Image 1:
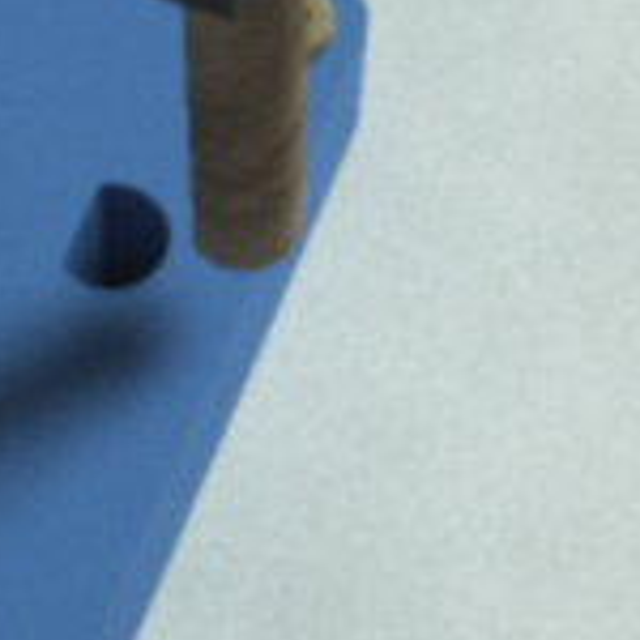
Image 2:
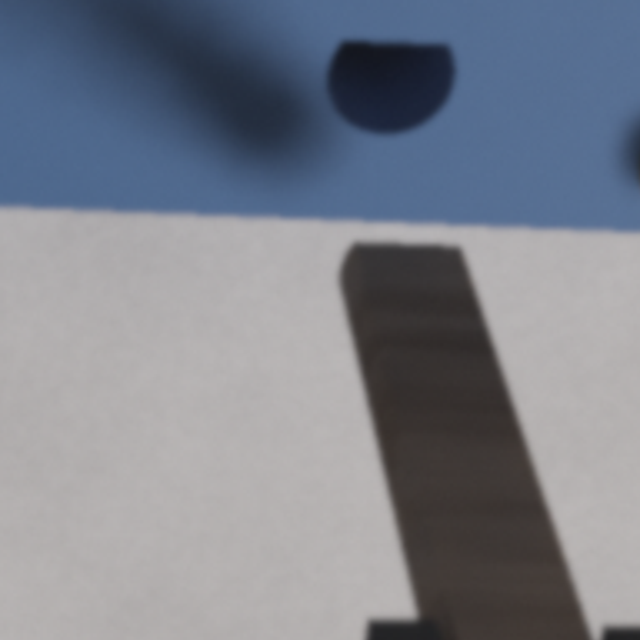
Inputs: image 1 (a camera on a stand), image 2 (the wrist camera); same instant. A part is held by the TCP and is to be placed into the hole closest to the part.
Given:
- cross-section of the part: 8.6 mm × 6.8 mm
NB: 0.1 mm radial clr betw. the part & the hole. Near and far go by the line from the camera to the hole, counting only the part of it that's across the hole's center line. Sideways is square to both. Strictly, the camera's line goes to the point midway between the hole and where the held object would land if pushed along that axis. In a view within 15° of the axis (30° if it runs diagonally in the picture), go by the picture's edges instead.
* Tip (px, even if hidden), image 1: [243, 219]
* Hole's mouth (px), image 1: [111, 236]
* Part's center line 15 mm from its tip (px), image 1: [242, 123]
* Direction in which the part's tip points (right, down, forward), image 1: [-0.01, 0.48, 0.88]
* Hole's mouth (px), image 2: [391, 76]
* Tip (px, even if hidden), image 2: [402, 272]
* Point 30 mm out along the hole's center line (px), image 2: [463, 291]
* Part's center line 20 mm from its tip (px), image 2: [446, 427]
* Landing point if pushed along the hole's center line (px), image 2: [383, 209]
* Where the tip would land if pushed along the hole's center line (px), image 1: [241, 274]

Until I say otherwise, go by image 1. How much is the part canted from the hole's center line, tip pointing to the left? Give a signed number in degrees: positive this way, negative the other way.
-1.1

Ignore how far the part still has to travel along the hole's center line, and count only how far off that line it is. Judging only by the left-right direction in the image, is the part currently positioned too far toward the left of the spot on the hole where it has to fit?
No

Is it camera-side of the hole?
Yes.
